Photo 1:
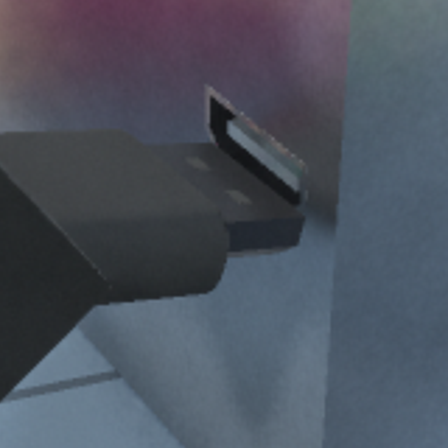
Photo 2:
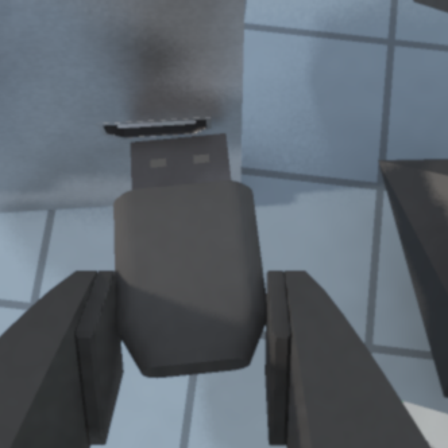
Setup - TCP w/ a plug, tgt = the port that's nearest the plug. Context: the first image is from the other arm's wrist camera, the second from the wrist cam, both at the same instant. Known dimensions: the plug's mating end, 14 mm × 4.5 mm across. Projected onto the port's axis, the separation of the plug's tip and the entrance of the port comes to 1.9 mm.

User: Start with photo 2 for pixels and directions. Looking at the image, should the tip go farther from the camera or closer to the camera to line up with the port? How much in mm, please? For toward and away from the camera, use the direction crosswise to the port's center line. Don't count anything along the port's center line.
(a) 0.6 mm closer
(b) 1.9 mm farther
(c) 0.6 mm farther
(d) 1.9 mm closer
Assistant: d
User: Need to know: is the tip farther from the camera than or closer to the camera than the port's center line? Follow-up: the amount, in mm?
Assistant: farther, 1.9 mm
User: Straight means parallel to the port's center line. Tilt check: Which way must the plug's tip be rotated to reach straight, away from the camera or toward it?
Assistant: The tip must be rotated 14° toward the camera.
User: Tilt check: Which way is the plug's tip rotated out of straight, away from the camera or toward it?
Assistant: The tip is rotated 14° away from the camera.
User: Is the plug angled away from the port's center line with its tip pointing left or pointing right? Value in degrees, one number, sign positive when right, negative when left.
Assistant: -1
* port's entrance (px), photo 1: [253, 157]
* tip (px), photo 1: [253, 202]
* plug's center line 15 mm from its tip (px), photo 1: [99, 212]
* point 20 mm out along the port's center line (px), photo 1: [37, 218]
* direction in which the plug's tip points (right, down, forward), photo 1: [0.78, -0.04, 0.63]
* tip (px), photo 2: [179, 145]
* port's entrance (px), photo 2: [156, 129]
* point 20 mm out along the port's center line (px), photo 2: [161, 263]
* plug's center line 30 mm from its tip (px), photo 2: [193, 338]
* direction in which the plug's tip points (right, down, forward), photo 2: [-0.10, -0.88, 0.46]
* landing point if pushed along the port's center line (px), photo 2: [178, 133]
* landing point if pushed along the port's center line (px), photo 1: [272, 196]
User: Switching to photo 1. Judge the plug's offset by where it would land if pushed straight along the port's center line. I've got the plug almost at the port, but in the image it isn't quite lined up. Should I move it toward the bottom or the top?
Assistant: top
